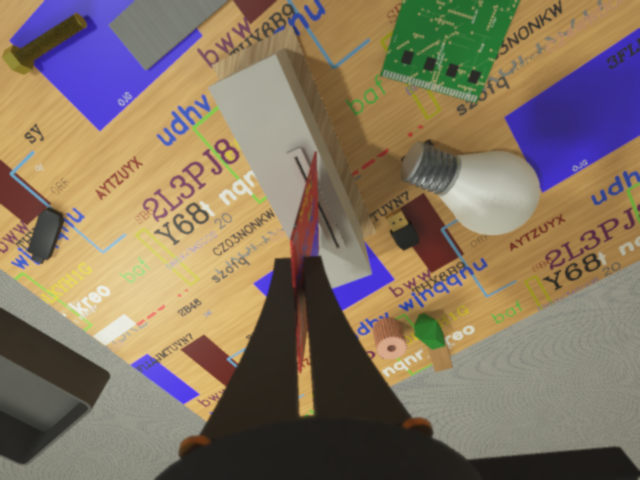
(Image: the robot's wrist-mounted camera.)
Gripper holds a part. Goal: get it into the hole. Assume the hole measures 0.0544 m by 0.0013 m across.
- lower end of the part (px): (317, 203)
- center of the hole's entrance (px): (318, 205)
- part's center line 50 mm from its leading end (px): (307, 254)
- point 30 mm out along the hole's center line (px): (319, 231)
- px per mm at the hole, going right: 2.0
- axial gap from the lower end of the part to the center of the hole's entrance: 0.6 mm
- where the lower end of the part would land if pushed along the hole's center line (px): (317, 202)
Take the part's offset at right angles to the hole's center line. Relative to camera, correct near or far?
Far
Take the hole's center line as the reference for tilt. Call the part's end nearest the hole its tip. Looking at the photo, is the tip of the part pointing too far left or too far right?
It's pointing too far right.
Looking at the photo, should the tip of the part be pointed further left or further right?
It should be pointed further left.
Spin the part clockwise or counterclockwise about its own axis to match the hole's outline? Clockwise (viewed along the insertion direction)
counterclockwise
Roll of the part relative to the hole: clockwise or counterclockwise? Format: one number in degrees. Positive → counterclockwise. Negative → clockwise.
-22.1
